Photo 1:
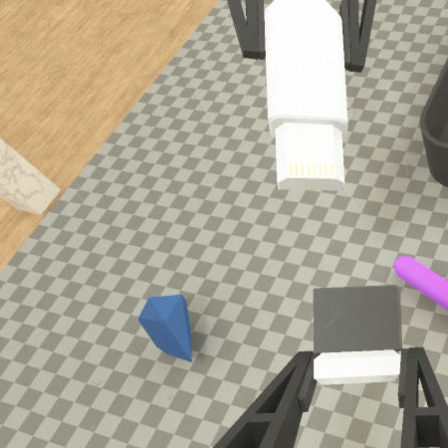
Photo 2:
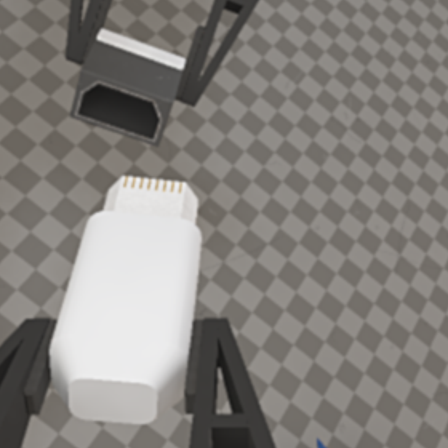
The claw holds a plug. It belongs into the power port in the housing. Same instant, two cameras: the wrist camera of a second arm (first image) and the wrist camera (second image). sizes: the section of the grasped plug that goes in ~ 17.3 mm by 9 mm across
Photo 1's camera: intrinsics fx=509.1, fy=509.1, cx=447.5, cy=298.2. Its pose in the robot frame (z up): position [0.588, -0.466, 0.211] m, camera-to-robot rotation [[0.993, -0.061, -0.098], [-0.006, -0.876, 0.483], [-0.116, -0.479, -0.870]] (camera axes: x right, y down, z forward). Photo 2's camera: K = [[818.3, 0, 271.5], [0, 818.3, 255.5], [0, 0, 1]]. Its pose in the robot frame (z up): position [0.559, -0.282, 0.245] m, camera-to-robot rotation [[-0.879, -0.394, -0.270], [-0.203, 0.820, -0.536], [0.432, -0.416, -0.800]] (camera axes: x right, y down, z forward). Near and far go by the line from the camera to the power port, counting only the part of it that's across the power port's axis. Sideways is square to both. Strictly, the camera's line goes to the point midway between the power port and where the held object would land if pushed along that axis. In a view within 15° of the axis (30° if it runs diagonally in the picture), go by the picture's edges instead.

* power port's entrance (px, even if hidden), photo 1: [358, 290]
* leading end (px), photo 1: [311, 184]
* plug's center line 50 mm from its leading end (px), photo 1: [303, 14]
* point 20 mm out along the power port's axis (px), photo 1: [357, 216]
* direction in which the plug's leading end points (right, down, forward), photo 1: [0.08, 0.99, -0.14]
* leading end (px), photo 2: [153, 197]
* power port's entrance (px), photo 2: [120, 110]
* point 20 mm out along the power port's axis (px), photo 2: [103, 156]
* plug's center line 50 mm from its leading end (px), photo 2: [115, 388]
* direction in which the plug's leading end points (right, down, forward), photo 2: [0.00, -0.63, 0.78]
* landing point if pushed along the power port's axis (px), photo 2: [172, 125]
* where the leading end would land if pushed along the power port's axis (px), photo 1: [312, 291]
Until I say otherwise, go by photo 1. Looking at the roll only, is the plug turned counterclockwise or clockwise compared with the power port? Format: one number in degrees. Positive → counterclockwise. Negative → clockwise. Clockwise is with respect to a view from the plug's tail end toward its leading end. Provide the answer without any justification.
14
